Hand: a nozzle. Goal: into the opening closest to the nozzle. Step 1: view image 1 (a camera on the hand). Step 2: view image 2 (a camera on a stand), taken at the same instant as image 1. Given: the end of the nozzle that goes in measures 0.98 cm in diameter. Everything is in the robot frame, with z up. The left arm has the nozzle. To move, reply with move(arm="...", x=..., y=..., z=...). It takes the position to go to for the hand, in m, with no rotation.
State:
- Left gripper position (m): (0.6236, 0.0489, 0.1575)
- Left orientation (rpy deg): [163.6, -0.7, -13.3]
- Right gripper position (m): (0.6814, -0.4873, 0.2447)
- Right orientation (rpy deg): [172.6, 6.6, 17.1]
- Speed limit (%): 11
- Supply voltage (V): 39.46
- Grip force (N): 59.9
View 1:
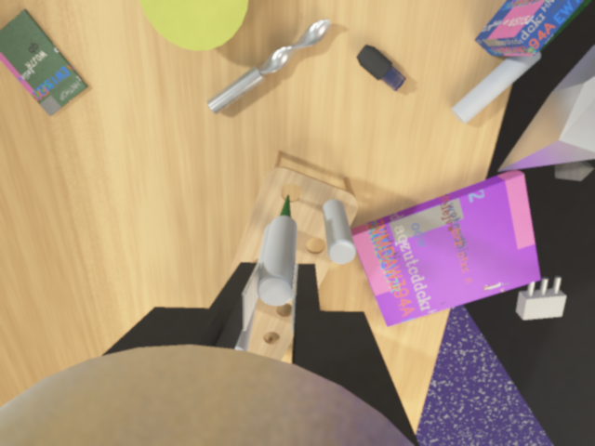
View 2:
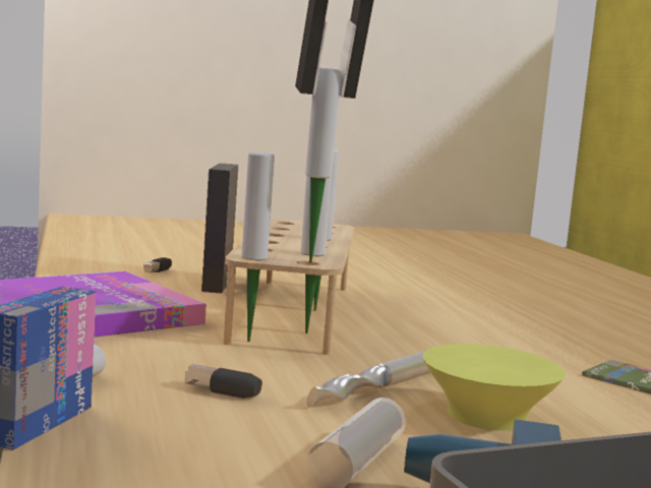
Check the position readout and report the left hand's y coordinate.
0.0489 m
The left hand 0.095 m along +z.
move(arm="left", x=0.6236, y=0.0489, z=0.2525)
